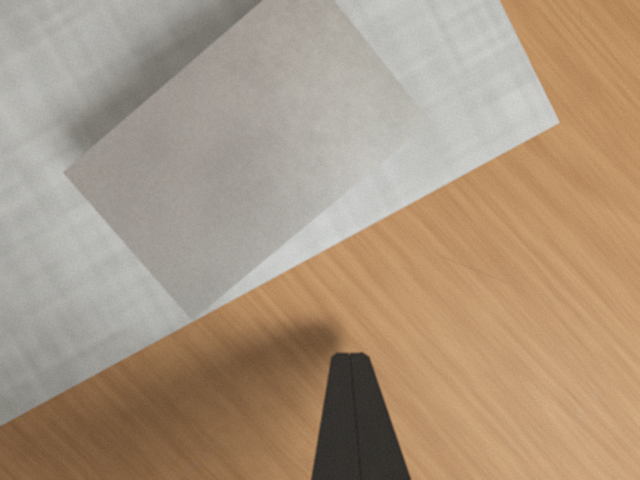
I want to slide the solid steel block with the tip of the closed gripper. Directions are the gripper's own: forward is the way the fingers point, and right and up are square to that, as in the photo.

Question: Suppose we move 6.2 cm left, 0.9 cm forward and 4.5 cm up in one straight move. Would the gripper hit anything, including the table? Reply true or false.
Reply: true
